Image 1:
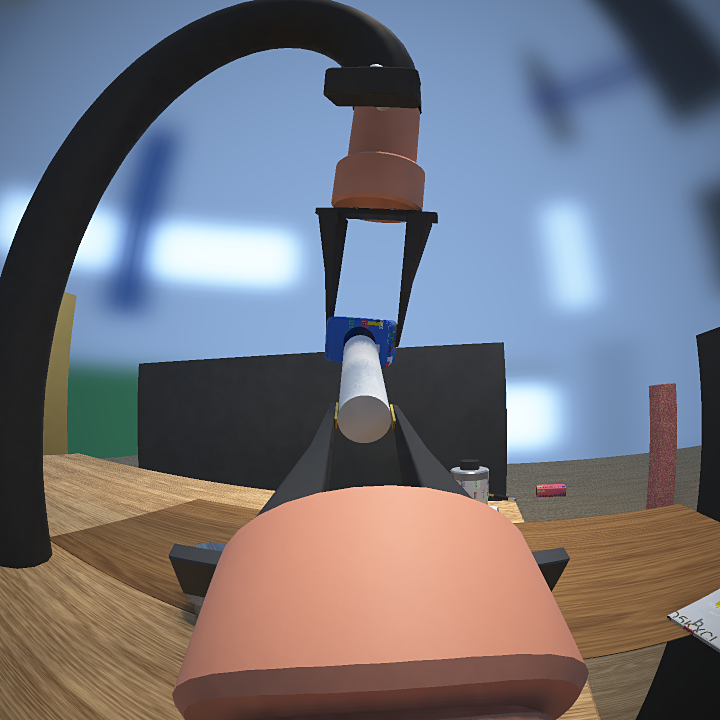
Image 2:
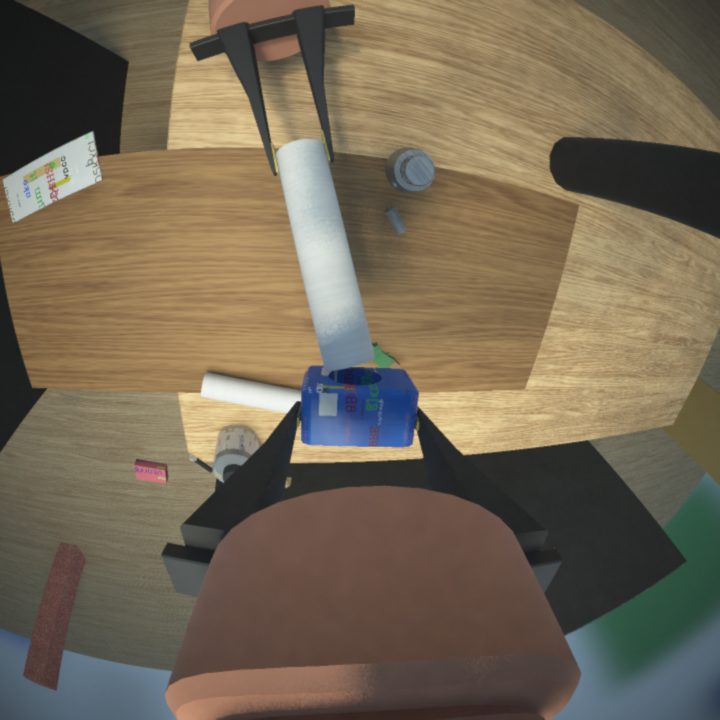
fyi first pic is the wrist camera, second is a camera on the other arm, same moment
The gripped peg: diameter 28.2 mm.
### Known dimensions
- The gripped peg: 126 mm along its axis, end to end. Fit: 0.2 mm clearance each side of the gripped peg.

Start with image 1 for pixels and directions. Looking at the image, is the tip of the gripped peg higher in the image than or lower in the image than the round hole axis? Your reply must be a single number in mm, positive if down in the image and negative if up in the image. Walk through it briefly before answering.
Tip at [360, 351], round hole at [359, 343]
Gap along the axis ≈ 4.8 mm
Pushed straight in, it lands at [361, 350]
Its miss has a component of 8.0 px down in the image
Scale that way ≈ 1.17 px/mm
Offset = 8.0 / 1.17 = 6.8 mm
Answer: 6.8
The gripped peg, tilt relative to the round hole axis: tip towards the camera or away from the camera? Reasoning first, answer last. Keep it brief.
Tip at [360, 351]
50 mm back along its center line: [361, 371]
If it were straight, that would be at [342, 357]
The difference has a component of 12.8 px towards the camera
At about 1.34 px/mm, that's 12.8 / 1.34 = 9.6 mm
Its back end leans asin(9.6 / 50) = 11° that way, so its tip points away from the camera
Answer: away
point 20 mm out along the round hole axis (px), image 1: [352, 344]
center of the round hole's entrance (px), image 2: [355, 376]
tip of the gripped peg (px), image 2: [350, 364]
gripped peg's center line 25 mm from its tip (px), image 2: [339, 319]
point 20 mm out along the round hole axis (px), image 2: [357, 339]
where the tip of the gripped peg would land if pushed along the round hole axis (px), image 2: [349, 372]
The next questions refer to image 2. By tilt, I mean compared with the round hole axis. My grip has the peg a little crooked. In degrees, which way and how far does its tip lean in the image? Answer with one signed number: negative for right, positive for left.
-17°
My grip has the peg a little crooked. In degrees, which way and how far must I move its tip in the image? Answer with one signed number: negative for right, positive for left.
17°
